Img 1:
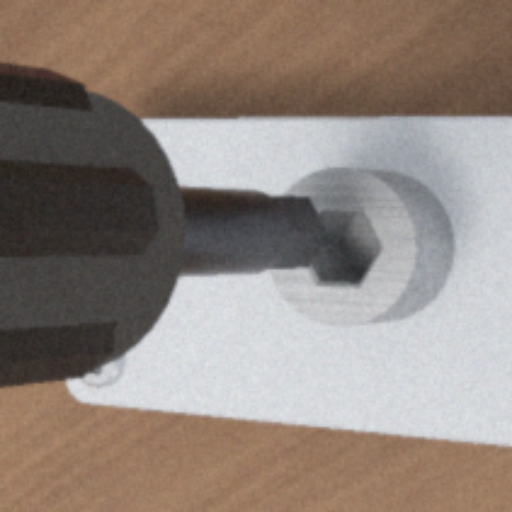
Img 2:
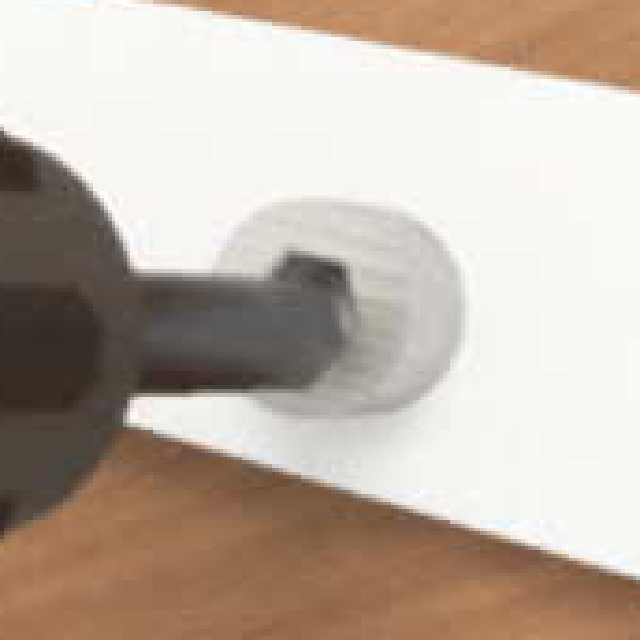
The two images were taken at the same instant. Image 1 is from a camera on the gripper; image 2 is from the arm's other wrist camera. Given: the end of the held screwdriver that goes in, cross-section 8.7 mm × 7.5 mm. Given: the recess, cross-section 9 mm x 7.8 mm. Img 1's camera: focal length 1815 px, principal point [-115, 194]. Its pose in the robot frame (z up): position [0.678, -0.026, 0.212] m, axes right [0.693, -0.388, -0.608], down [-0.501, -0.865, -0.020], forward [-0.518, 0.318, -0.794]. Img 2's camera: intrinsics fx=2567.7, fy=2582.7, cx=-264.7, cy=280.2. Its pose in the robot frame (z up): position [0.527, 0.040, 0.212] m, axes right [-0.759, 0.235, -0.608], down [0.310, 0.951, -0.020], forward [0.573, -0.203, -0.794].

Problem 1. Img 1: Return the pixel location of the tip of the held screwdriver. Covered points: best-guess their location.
[292, 232]
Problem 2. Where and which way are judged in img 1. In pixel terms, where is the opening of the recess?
[338, 246]
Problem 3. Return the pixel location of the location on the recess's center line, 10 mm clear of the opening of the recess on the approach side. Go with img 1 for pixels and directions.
[298, 247]
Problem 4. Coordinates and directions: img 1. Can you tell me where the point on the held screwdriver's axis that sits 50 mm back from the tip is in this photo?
[35, 230]
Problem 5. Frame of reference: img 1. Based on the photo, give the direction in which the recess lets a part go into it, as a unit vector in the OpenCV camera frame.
[0.61, 0.02, 0.79]
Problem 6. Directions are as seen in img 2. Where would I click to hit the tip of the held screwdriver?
[296, 334]
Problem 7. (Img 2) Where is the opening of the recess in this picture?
[303, 308]
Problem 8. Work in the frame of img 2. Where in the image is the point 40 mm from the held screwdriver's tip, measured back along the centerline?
[18, 332]
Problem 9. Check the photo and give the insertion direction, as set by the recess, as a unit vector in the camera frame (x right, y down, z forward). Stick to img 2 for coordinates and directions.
[0.61, 0.02, 0.79]
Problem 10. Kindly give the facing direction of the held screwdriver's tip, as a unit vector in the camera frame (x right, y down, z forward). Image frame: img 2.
[0.61, 0.02, 0.79]
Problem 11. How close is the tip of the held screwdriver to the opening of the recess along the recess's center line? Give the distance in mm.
6 mm
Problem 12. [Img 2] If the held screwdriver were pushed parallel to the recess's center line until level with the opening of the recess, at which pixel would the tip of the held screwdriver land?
[330, 334]
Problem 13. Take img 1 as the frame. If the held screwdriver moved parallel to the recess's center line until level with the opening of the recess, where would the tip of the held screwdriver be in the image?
[315, 232]
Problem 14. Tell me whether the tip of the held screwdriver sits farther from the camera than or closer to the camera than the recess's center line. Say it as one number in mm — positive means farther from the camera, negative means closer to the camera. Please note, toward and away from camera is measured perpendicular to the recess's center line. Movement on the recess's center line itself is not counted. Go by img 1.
3
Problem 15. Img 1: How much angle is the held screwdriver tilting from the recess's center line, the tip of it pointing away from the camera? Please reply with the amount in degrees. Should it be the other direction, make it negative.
0
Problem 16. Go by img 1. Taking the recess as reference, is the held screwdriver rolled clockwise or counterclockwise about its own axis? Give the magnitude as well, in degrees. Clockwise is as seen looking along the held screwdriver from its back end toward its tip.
Counterclockwise, 1 deg
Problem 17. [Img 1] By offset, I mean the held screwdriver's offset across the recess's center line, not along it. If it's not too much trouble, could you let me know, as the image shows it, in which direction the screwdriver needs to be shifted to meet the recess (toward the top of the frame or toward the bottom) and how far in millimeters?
Toward the bottom of the frame, 2 mm
